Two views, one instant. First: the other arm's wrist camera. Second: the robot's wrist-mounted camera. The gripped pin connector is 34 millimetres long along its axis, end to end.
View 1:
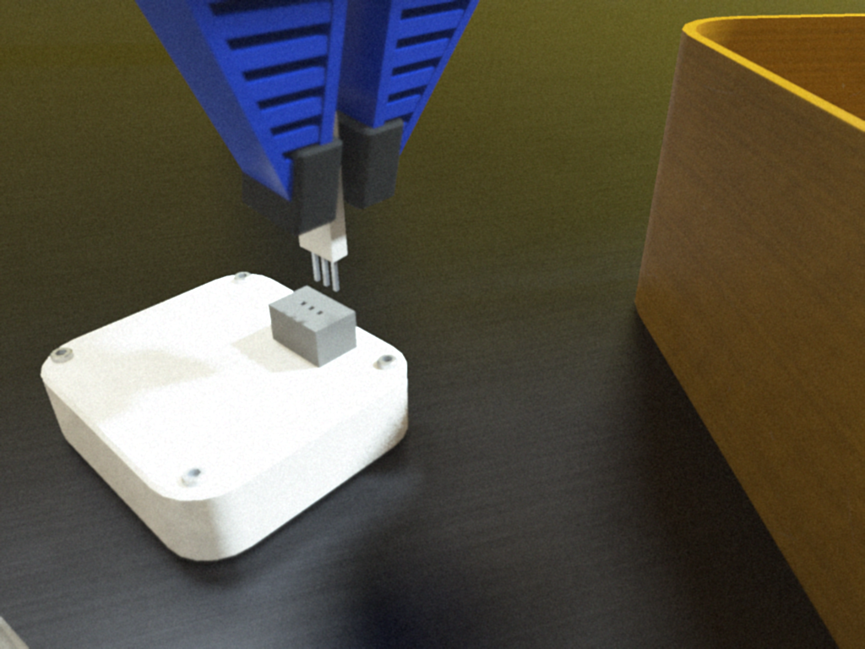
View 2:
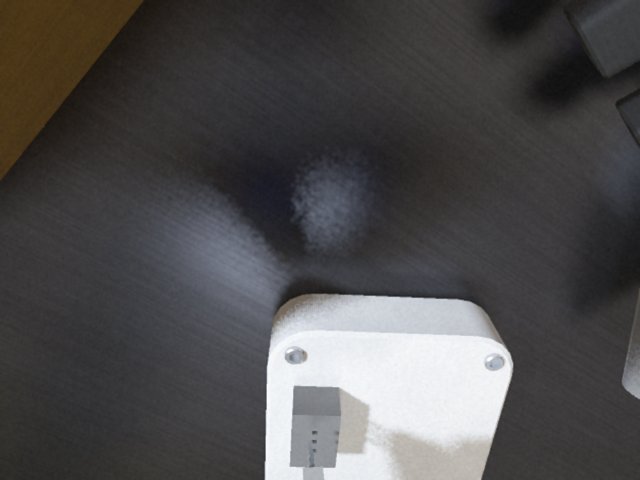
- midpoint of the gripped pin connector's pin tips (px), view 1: (326, 284)
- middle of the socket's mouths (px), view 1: (310, 307)
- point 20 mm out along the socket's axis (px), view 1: (300, 213)
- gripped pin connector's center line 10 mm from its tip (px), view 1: (322, 239)
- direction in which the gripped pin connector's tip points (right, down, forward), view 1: [-0.01, 0.79, 0.62]
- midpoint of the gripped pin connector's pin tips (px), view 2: (310, 452)
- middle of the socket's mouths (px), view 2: (314, 442)
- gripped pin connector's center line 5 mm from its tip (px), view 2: (312, 473)
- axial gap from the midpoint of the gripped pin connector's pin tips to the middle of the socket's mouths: 6 mm
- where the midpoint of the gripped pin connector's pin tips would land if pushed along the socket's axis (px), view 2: (310, 426)
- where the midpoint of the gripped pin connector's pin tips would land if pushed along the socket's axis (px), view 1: (329, 313)
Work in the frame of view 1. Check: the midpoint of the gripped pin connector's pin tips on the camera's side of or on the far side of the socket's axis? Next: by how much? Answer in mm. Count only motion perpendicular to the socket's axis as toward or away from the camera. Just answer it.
camera's side, 3 mm
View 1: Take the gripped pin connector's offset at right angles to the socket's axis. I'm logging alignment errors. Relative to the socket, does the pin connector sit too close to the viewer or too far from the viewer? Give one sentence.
It sits too close to the viewer.
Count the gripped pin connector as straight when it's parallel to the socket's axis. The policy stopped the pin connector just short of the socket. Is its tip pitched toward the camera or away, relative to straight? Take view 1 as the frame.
Its tip is pitched away from the camera.
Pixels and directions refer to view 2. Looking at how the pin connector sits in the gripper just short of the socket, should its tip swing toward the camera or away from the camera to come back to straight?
Its tip should swing 4° toward the camera.
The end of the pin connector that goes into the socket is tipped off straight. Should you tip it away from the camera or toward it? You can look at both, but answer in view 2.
toward
